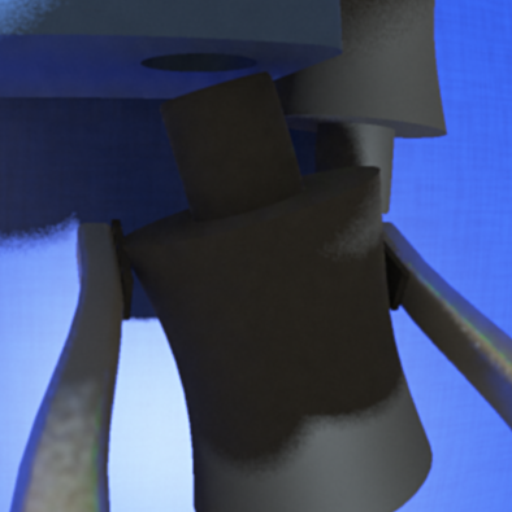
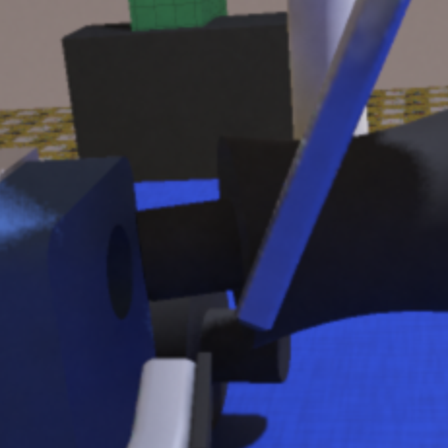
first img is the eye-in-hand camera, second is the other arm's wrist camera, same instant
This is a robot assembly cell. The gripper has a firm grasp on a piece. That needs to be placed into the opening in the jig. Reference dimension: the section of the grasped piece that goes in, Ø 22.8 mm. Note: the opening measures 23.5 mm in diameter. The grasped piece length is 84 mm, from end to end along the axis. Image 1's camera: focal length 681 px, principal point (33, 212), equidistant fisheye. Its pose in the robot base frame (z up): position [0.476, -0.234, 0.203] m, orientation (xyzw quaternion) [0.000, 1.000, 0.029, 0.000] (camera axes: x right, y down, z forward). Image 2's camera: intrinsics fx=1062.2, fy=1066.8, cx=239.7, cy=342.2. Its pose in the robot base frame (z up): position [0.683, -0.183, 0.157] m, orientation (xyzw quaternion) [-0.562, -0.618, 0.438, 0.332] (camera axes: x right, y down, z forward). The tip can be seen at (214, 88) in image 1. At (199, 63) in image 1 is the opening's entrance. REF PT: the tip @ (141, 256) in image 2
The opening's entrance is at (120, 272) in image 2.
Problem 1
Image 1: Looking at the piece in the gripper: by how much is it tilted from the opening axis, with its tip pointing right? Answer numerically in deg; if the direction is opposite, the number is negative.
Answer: -17

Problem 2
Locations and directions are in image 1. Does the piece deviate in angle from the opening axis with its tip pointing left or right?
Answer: Left

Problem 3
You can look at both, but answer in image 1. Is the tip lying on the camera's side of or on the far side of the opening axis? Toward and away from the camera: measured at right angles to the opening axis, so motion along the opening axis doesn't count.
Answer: Camera's side

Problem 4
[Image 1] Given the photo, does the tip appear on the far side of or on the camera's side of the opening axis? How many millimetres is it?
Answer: 2.6 mm to the camera's side

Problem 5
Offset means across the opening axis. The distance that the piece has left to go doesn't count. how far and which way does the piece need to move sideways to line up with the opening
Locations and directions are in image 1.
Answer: 2.8 mm left

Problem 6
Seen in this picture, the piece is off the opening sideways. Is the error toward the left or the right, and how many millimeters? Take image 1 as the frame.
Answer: Toward the right, 2.8 mm
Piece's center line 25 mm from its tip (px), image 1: (250, 211)
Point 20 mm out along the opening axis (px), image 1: (200, 164)
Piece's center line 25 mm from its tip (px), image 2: (241, 242)
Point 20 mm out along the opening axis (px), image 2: (200, 270)
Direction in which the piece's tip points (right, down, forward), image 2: [-0.98, 0.15, -0.10]
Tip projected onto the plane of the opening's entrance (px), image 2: (121, 257)
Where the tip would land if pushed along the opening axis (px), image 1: (213, 61)

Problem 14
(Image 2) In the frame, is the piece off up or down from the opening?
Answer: up

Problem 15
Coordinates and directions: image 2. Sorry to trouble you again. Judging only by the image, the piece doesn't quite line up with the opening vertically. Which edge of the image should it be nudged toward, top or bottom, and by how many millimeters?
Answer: Bottom, 3.7 mm

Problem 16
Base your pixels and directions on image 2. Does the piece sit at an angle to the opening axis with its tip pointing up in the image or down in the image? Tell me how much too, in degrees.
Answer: 6° down

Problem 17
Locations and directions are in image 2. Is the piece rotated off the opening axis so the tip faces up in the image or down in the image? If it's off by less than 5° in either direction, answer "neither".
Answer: Down
